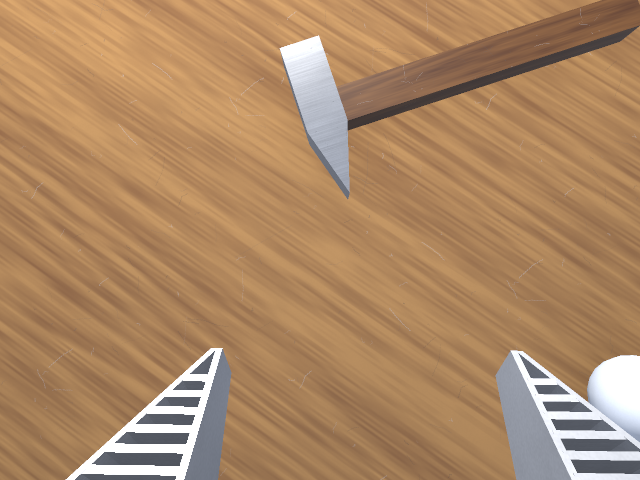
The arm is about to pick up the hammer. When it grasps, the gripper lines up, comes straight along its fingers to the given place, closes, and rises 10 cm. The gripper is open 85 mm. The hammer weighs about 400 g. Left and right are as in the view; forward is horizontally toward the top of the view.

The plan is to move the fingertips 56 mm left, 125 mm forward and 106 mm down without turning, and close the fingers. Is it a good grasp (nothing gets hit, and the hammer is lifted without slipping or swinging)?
No

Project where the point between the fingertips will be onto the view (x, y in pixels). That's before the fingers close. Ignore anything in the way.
(253, 106)

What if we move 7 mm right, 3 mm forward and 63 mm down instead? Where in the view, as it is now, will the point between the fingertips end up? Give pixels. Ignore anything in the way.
(368, 326)

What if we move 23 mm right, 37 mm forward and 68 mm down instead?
(401, 252)
